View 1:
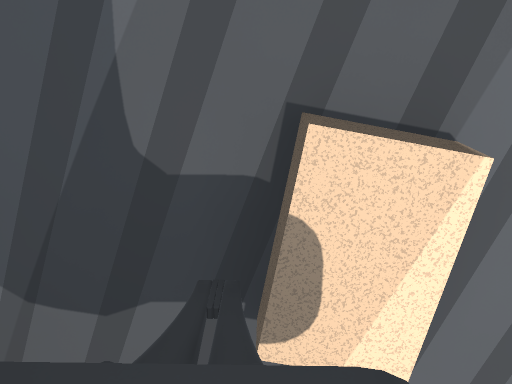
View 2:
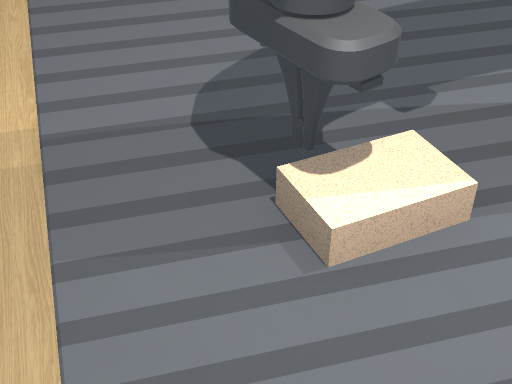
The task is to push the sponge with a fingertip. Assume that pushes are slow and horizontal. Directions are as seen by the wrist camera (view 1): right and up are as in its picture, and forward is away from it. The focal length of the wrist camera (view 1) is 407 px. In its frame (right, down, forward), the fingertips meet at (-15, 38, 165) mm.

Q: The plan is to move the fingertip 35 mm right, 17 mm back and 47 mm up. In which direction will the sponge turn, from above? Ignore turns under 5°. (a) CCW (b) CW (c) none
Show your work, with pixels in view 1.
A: The push goes from (219, 284) to (310, 167).
In view 1, it goes mostly up.
The center of mass is at (355, 251). Projected to the push's height, it's at (360, 263).
The push's line passes left of the center of mass.
Pushing up, left of the center of mass, turns it clockwise.
Answer: b

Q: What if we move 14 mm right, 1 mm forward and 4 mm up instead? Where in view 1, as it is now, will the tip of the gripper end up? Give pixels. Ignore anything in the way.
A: (253, 274)
